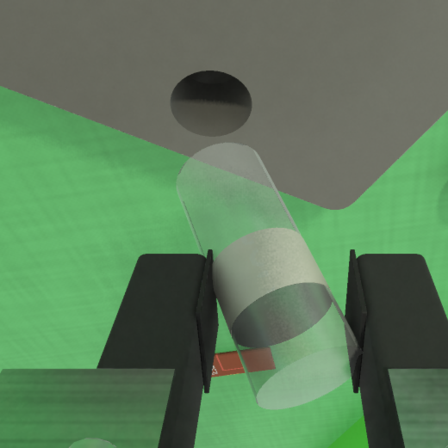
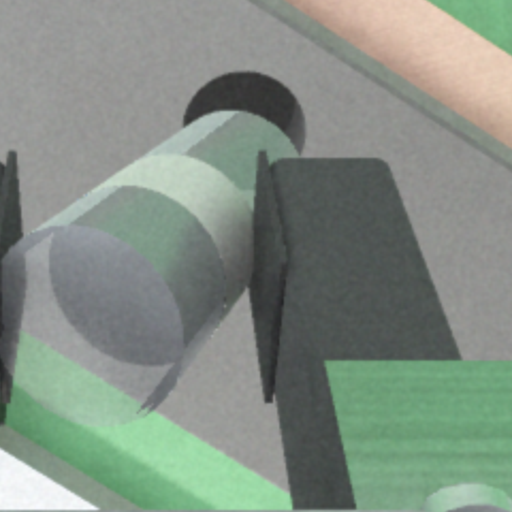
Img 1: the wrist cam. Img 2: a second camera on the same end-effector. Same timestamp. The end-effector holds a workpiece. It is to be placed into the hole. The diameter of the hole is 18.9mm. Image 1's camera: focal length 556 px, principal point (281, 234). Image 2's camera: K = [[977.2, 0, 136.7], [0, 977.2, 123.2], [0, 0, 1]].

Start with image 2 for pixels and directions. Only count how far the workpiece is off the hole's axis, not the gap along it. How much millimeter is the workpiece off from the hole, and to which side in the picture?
1.3 mm to the left
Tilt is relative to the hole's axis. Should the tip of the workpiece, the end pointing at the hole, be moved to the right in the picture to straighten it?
No
